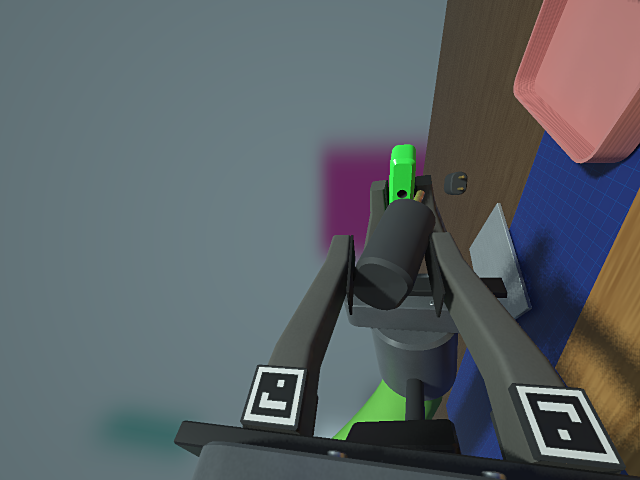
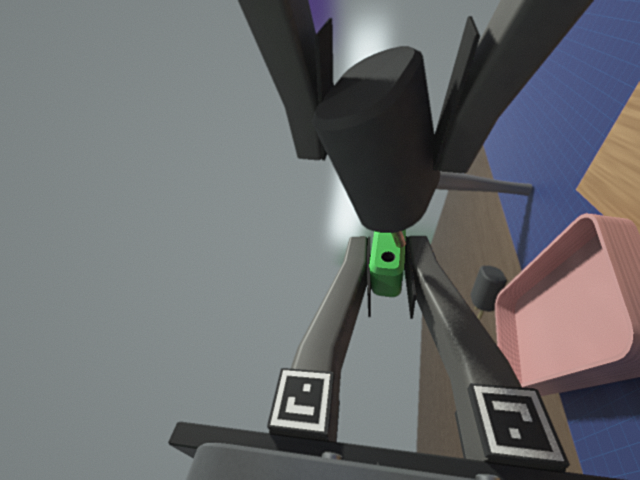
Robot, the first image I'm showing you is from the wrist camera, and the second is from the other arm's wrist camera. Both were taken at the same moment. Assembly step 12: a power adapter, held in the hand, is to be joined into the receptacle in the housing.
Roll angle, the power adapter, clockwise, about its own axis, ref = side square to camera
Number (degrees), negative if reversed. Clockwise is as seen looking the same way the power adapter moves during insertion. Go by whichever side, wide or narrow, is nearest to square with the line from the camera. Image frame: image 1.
3.0
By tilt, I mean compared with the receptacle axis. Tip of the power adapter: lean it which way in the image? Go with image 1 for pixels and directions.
Left
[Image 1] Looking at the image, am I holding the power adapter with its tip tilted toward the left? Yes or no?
No
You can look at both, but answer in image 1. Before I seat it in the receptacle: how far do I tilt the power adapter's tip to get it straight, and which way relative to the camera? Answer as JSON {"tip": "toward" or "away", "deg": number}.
{"tip": "away", "deg": 2.9}
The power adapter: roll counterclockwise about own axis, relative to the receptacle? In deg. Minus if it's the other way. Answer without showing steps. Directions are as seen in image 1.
-17.8
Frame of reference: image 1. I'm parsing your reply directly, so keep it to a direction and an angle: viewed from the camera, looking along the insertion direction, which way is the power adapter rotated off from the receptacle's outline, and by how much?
clockwise 17.8°
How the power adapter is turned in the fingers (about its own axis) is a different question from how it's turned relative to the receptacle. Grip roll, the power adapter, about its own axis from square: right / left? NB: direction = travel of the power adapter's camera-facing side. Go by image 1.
Right
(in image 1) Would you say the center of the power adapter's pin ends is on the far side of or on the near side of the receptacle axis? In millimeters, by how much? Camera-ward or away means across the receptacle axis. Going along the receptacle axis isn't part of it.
Near side, 4 mm
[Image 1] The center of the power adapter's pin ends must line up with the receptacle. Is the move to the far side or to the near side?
Far side
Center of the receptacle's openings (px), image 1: (401, 207)
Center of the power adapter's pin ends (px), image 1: (414, 204)
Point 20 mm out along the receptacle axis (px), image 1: (400, 227)
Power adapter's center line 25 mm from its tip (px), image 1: (402, 232)
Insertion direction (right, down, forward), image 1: [0.25, -0.66, 0.71]
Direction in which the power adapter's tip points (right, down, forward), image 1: [0.47, -0.67, 0.58]
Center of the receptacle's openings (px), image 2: (389, 239)
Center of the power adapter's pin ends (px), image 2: (408, 227)
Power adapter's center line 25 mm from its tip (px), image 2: (395, 185)
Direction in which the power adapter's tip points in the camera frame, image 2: [0.41, 0.60, 0.68]
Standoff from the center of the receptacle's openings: 4 mm
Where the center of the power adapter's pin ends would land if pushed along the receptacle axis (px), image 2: (407, 233)
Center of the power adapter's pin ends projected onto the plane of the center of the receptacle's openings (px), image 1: (414, 201)
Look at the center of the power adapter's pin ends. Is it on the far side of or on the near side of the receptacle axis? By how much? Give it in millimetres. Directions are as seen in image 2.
Far side, 5 mm
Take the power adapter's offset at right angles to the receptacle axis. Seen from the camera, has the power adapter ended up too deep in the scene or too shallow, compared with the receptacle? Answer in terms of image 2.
Too deep
